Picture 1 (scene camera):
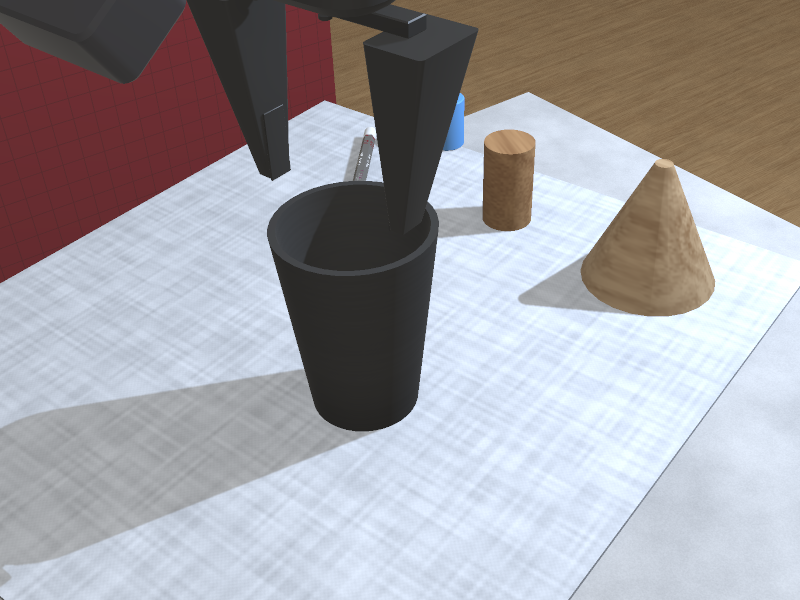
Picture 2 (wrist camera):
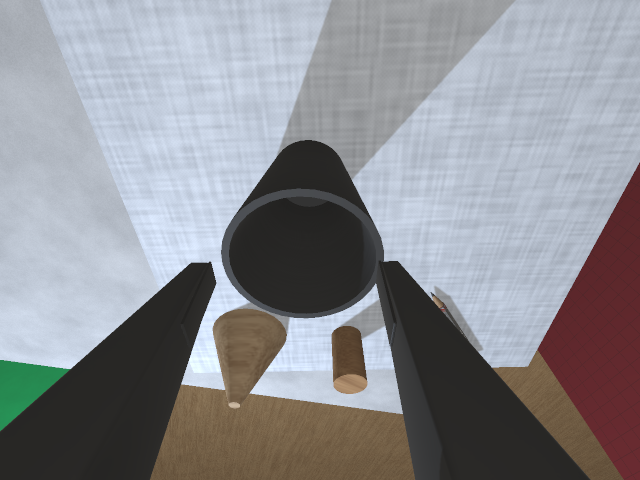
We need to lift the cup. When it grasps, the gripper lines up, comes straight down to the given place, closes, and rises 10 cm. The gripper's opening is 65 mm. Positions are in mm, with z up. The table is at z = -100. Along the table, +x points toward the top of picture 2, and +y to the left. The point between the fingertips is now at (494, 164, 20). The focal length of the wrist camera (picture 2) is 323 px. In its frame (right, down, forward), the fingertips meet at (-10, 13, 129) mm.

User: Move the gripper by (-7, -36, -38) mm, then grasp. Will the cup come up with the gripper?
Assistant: Yes.

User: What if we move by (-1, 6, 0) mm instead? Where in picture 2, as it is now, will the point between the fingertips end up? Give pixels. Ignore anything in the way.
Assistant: (281, 274)

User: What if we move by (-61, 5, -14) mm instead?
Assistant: (292, 341)
